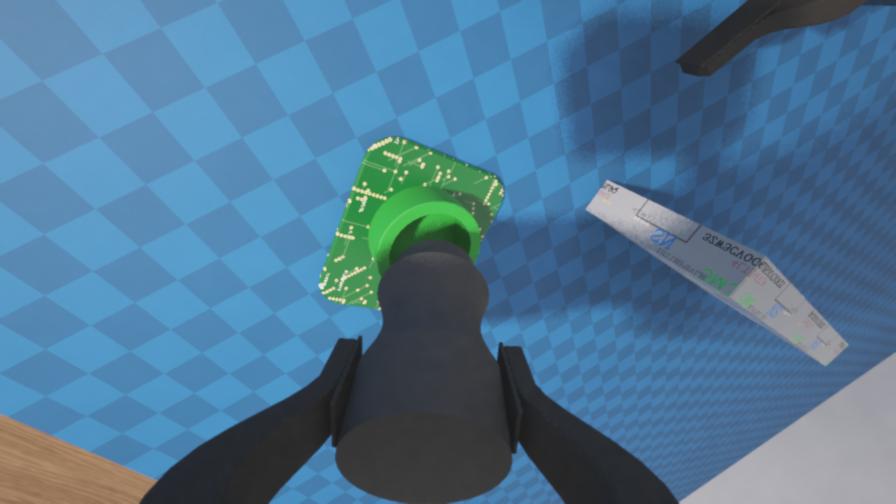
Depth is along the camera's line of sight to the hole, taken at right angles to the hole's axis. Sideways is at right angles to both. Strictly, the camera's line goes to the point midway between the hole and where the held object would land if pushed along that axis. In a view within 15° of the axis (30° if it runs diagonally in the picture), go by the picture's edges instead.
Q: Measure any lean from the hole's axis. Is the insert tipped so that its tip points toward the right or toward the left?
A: Its tip points toward the right.

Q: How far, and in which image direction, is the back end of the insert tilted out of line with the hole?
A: 20° to the left

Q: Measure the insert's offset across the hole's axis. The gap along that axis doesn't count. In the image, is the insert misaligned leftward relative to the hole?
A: Yes

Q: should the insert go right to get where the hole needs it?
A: yes

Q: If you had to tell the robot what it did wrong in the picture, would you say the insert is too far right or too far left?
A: I'd say it's too far left.

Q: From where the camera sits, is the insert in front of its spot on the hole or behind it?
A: behind

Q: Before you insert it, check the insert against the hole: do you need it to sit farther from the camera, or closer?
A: Closer

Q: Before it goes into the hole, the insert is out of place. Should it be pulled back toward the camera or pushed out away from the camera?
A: Pulled back
